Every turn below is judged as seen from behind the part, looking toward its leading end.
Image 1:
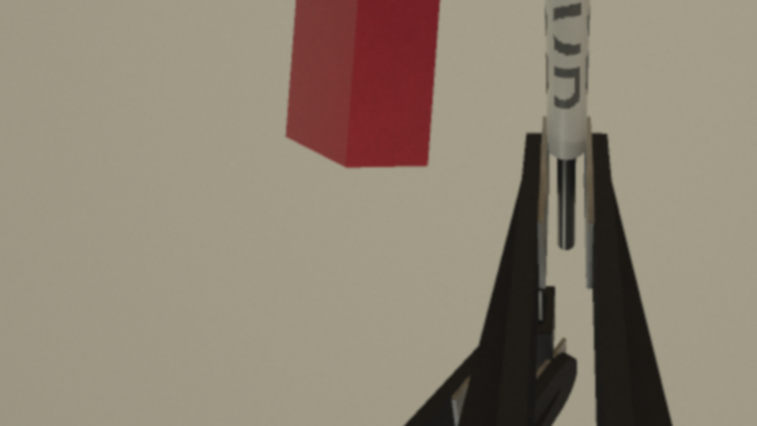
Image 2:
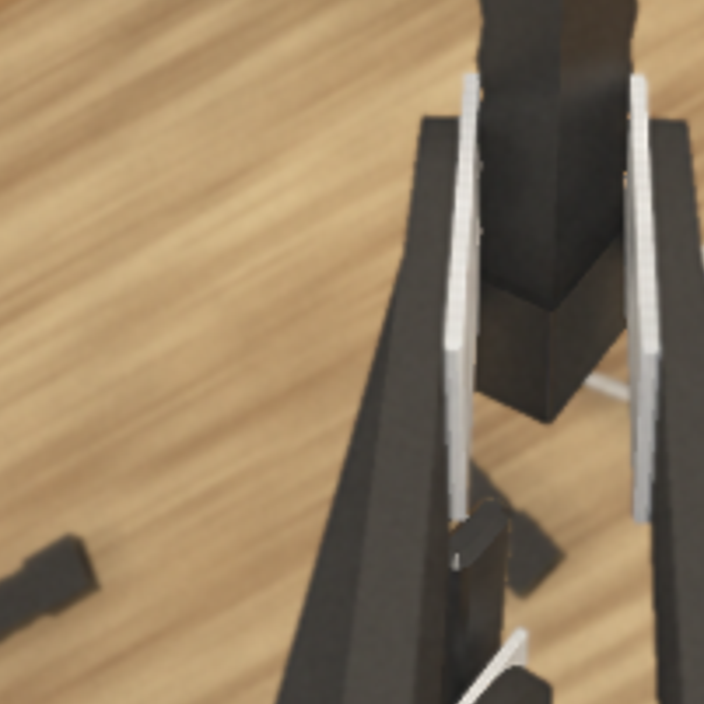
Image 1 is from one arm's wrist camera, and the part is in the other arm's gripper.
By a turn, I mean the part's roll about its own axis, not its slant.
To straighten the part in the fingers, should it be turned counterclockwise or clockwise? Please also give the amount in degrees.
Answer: 30.3° counterclockwise

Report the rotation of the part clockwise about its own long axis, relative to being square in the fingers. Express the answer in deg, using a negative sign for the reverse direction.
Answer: +30.3
